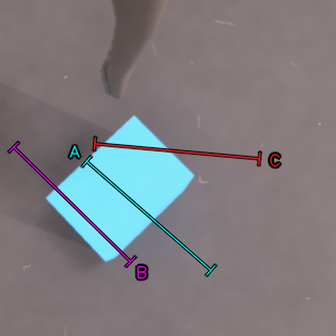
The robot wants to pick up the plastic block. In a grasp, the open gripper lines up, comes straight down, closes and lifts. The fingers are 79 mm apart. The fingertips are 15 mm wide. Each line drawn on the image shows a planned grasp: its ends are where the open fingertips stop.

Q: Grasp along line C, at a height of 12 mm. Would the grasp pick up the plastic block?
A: No.
